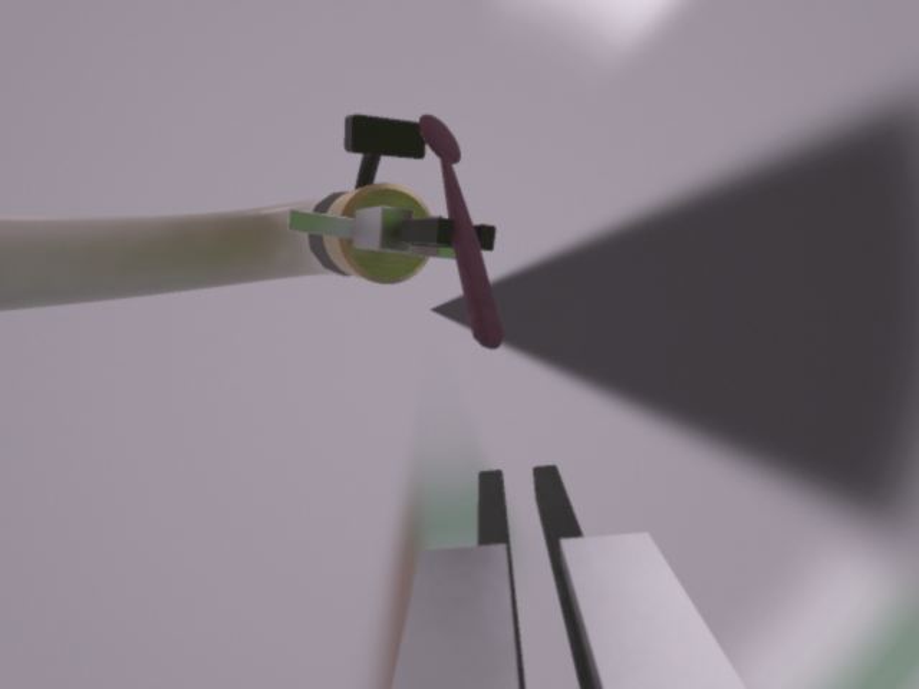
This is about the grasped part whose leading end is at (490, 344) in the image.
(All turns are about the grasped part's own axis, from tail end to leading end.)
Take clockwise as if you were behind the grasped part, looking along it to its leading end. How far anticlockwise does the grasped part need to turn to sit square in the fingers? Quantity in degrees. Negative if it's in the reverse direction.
-16
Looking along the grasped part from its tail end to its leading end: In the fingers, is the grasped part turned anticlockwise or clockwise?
anticlockwise
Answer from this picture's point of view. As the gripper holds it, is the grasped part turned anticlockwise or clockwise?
clockwise
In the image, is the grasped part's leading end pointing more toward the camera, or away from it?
toward
